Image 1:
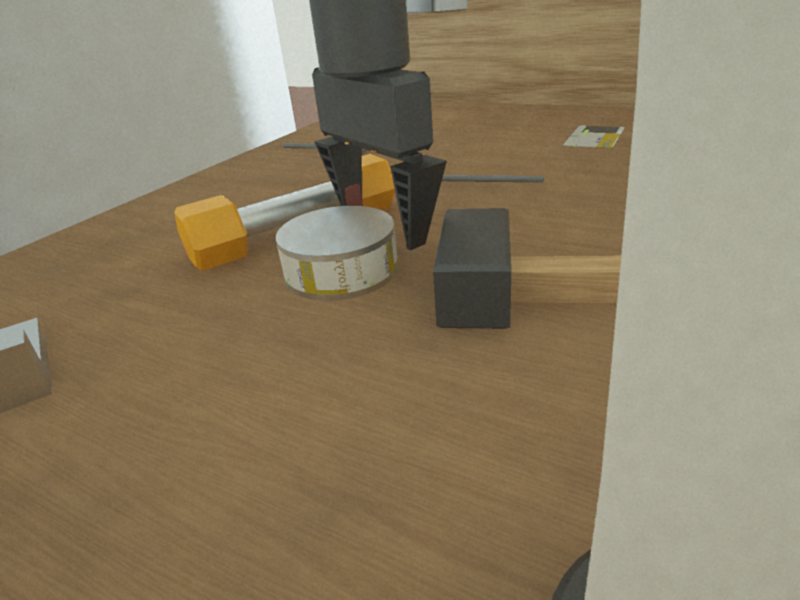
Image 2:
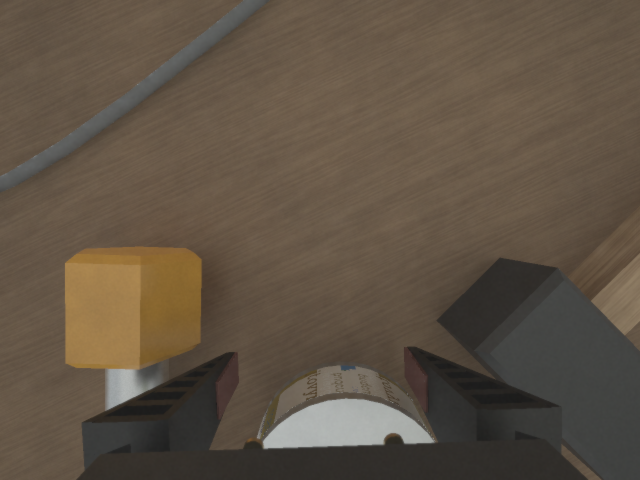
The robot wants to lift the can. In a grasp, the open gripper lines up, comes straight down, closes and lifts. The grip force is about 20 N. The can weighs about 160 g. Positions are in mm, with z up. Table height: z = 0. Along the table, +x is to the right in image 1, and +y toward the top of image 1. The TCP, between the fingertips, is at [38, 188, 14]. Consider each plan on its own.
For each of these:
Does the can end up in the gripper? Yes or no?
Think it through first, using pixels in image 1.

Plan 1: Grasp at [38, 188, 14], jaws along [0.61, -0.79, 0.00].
Open fingertips: [356, 218] and [413, 245]
Their height above the table: 14 mm
Way in: clear.
The fingers overlap it by 21 mm from their tips.
They only catch its edge, so the first finger pushes it aside.
Answer: No

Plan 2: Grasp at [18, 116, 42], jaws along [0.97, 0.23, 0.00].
Open fingertips: [286, 251] and [402, 230]
Their height above the table: 42 mm
Way in: clear.
Between the pads: nothing. They close 7 mm short of it.
Answer: No
